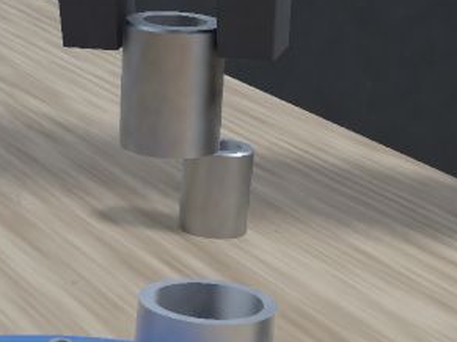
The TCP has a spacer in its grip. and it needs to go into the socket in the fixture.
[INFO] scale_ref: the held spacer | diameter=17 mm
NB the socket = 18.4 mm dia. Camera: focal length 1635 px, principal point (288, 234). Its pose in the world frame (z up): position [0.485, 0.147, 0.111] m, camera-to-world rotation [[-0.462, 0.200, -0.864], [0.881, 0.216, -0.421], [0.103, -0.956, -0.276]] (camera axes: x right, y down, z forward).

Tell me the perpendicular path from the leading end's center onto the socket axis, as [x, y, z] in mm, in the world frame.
[9.2, 15.2, 0.0]

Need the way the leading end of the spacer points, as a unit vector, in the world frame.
[-0.04, 0.02, -1.00]

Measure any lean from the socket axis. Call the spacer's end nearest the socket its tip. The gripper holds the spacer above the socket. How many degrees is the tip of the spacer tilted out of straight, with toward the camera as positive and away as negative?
-1.7°

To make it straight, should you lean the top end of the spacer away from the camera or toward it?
away

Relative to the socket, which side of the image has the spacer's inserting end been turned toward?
Right

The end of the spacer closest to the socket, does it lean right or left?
It leans right.

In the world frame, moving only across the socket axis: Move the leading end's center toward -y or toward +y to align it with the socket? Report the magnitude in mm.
+y, 15.2 mm

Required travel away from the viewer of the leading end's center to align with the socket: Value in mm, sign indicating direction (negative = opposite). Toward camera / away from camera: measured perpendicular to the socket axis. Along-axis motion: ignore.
-15.5

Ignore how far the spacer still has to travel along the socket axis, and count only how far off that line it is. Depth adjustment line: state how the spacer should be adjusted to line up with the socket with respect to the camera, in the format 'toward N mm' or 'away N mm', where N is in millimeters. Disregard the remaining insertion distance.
toward 15.5 mm
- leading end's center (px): (169, 145)
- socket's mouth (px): (208, 300)
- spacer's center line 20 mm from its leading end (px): (174, 27)
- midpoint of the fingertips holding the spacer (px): (176, 45)
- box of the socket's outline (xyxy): [152, 282, 263, 319]
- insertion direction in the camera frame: [-0.10, 0.96, 0.28]
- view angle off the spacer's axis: 75.0°
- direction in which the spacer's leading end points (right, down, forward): [-0.07, 0.95, 0.31]
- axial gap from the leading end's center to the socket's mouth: 21.7 mm
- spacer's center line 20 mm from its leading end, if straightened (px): (179, 27)
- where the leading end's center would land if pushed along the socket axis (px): (159, 267)
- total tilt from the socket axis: 2.7°
